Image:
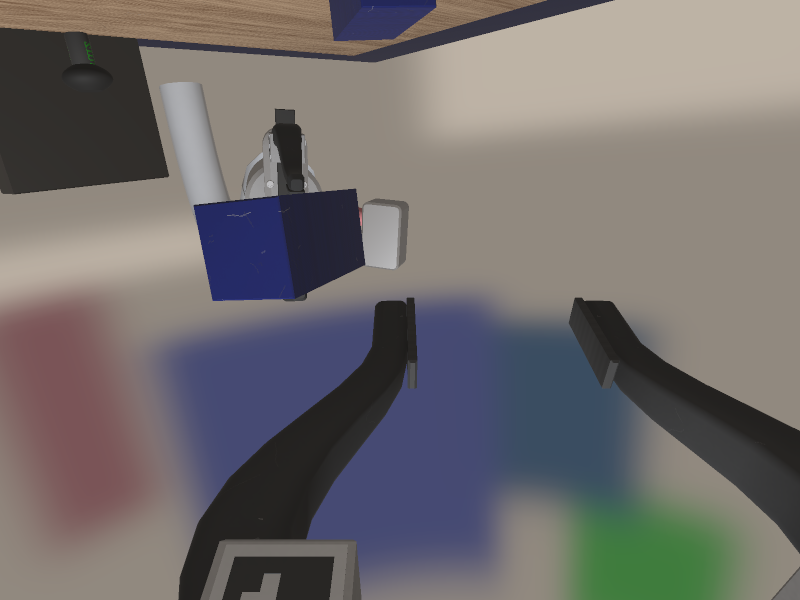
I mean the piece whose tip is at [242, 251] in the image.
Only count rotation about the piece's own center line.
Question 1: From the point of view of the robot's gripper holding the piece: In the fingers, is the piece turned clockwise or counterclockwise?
clockwise
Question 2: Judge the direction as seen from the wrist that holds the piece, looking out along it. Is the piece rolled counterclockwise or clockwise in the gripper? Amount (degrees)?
clockwise, 10.9°
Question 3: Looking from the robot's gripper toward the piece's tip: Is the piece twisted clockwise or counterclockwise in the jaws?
clockwise
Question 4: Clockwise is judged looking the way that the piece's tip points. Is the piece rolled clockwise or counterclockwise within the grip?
clockwise
